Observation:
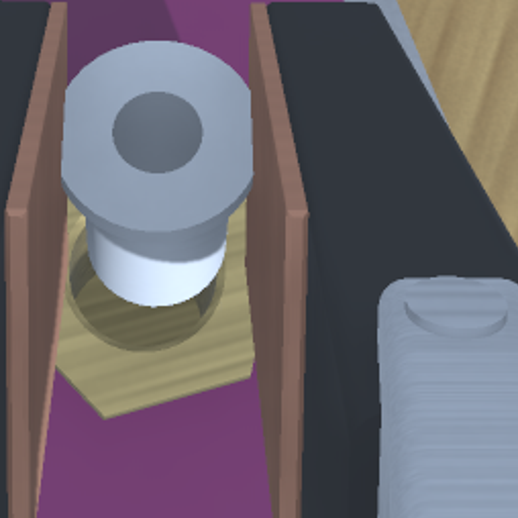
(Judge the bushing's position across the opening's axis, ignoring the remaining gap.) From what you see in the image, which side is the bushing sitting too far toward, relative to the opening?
The right

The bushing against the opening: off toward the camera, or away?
toward the camera

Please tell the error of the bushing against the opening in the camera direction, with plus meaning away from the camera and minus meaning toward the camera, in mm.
-1 mm

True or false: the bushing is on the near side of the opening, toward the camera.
True

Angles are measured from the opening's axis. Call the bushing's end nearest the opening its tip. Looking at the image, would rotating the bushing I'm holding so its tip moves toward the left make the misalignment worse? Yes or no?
No

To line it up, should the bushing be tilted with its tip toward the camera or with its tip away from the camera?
Tilt it 4° with its tip away from the camera.

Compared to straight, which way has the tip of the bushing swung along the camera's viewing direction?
Toward the camera
